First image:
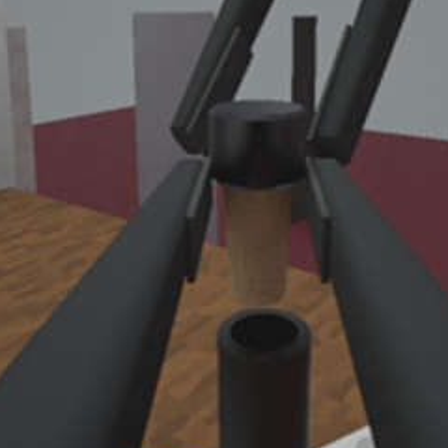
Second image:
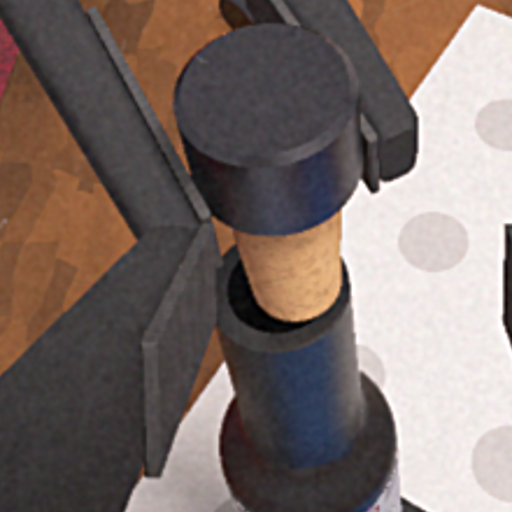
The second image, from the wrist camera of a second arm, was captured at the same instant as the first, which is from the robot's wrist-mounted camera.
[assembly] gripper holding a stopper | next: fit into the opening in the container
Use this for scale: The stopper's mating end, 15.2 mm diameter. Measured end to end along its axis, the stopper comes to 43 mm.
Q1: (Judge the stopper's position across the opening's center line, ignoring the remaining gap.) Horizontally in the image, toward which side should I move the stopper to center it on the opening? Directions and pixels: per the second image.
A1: The left.
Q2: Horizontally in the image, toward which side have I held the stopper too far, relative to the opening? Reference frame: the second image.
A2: The right.
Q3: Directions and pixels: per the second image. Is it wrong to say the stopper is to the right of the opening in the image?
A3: No
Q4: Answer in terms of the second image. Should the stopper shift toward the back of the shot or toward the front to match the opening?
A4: Toward the back
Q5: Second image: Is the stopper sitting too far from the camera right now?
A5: No
